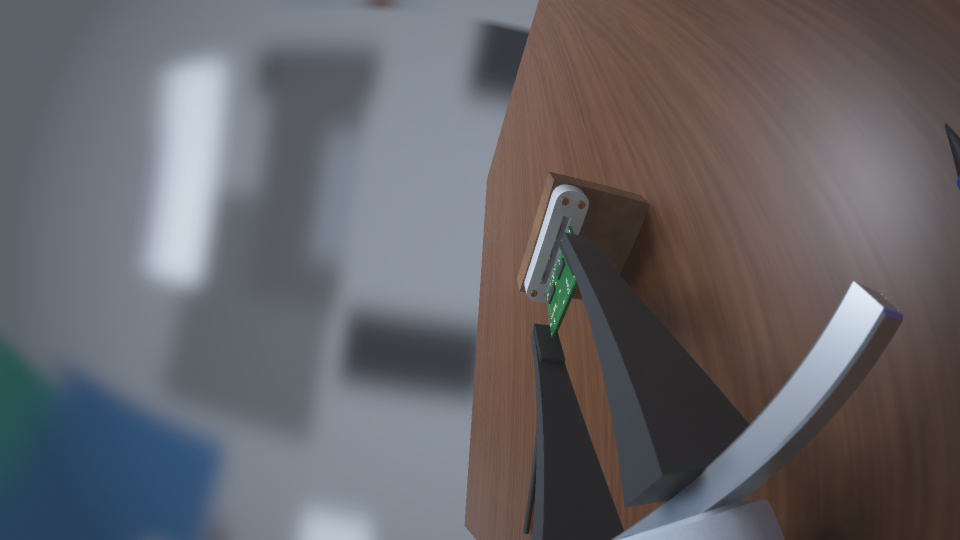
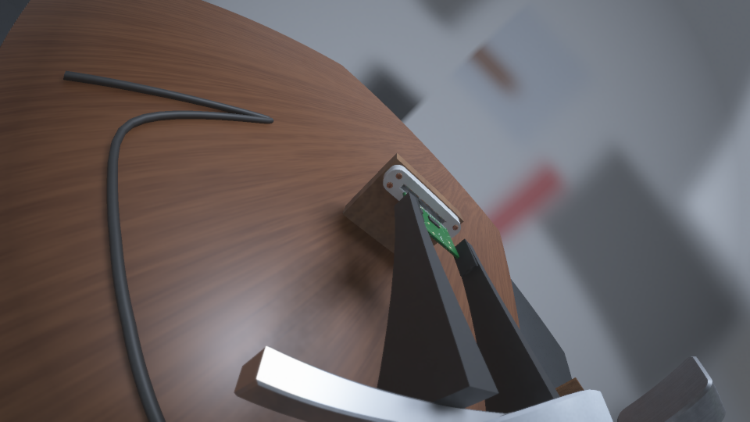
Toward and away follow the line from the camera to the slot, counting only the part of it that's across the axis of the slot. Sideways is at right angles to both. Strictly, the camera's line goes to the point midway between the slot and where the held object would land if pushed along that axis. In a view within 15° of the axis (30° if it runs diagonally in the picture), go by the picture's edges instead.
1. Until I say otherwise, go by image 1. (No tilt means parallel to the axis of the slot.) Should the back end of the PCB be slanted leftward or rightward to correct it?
It should be slanted rightward.

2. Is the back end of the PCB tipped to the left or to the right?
left

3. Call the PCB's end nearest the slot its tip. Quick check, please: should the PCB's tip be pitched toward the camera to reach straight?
Yes
